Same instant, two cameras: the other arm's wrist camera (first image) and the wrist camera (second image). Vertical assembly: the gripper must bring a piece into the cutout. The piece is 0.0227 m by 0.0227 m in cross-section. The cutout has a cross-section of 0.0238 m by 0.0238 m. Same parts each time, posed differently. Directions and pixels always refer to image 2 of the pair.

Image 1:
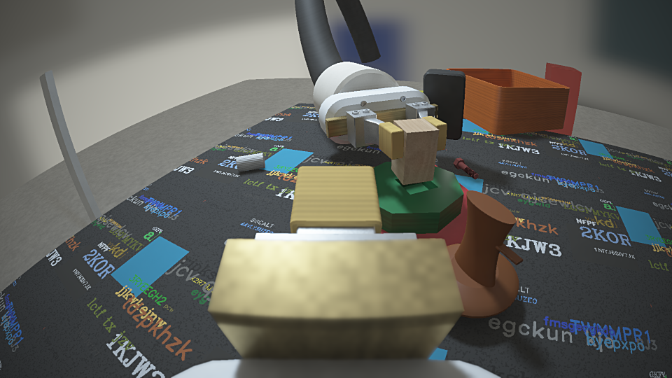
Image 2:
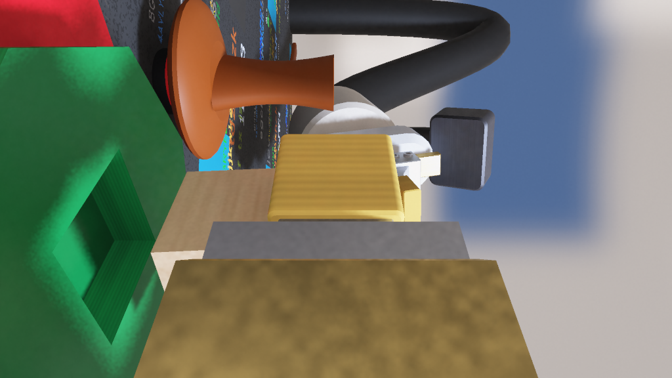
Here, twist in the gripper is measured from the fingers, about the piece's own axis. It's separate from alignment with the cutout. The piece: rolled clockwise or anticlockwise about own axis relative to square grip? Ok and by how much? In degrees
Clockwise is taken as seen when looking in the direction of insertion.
6° clockwise
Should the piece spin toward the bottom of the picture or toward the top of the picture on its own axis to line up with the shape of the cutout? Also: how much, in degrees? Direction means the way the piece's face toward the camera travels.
6° down
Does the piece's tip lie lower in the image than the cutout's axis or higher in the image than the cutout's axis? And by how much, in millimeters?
1.9 mm lower
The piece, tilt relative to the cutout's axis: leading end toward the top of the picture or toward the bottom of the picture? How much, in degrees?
3° down
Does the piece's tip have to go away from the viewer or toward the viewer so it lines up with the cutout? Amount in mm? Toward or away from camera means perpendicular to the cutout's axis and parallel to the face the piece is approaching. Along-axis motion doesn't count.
6.6 mm toward
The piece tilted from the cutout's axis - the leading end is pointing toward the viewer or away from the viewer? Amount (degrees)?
1° toward
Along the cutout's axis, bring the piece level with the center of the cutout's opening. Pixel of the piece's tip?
[132, 255]

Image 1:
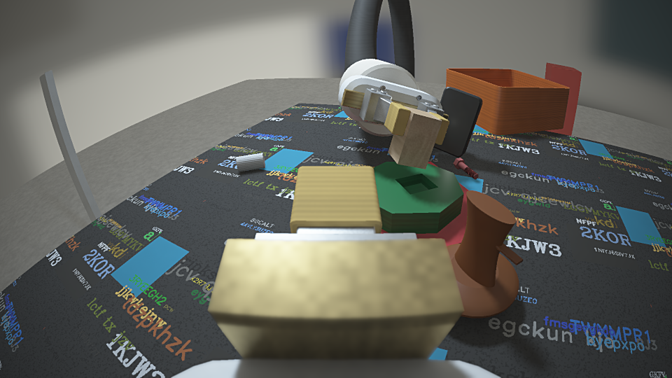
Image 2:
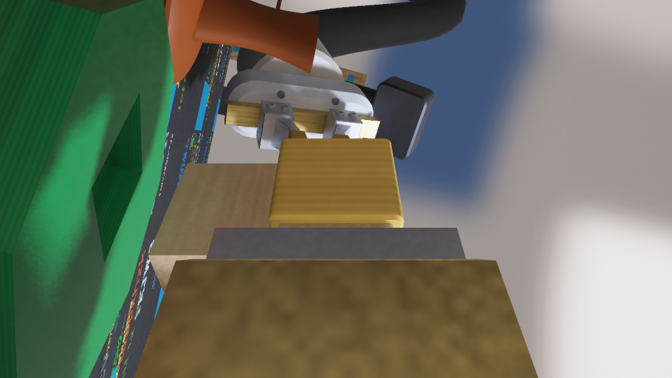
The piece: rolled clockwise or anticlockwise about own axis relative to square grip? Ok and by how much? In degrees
0°
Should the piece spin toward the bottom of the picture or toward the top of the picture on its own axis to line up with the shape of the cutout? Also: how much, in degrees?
9° down
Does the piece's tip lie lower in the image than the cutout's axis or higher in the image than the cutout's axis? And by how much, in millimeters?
10.7 mm lower
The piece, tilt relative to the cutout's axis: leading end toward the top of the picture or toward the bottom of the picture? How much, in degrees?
11° down
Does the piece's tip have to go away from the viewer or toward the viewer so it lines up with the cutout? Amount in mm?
3.4 mm away
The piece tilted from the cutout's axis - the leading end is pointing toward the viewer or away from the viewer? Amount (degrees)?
14° away
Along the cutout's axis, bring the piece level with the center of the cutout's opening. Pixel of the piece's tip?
[102, 234]

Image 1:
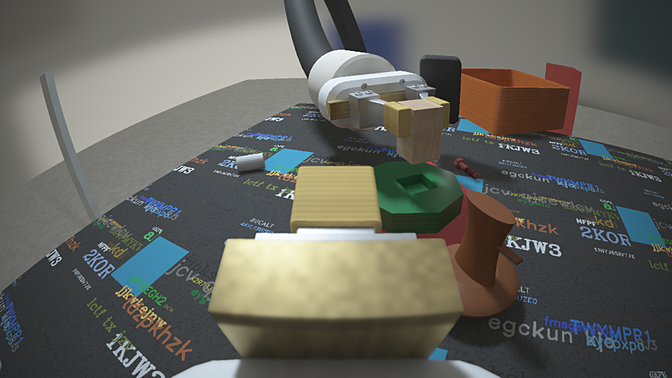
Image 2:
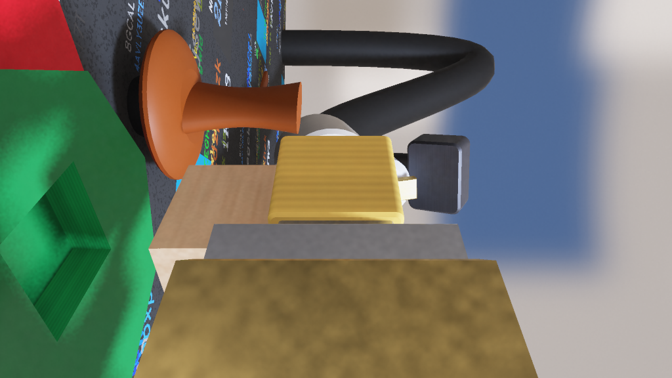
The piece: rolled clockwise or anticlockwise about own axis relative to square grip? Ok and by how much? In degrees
4° clockwise
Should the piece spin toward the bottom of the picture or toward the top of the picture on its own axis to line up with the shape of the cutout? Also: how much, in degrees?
0°
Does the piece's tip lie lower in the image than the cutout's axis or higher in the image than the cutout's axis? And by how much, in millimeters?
0.0 mm
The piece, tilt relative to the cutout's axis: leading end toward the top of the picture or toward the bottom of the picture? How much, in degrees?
0°
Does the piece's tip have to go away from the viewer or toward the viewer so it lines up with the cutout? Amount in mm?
0.0 mm
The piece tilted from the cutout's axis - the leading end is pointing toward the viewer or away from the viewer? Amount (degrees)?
0°
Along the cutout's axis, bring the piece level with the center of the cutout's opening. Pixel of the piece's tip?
[65, 248]

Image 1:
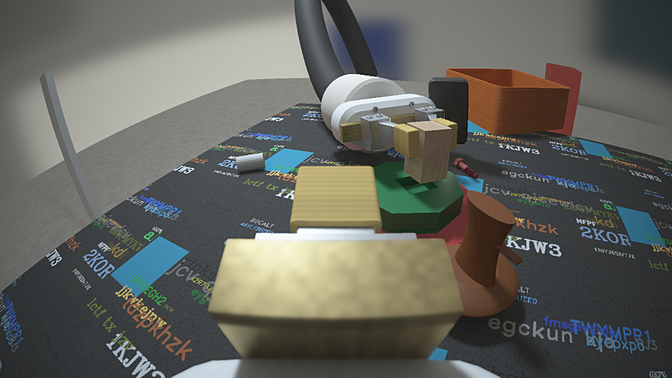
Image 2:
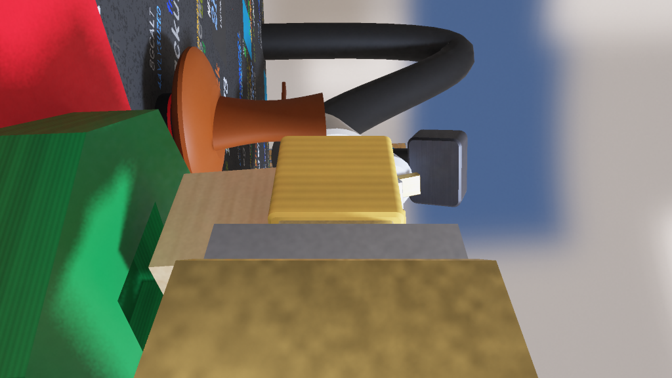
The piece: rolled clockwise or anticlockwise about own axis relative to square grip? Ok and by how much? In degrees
0°
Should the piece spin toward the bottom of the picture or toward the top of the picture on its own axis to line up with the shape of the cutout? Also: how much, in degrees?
2° up
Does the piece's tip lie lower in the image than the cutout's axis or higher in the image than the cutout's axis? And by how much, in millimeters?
5.4 mm higher
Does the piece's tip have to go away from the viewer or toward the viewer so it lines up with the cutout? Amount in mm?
2.6 mm away
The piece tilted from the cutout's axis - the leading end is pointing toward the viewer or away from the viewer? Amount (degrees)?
5° away
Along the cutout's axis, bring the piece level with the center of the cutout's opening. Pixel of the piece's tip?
[151, 260]
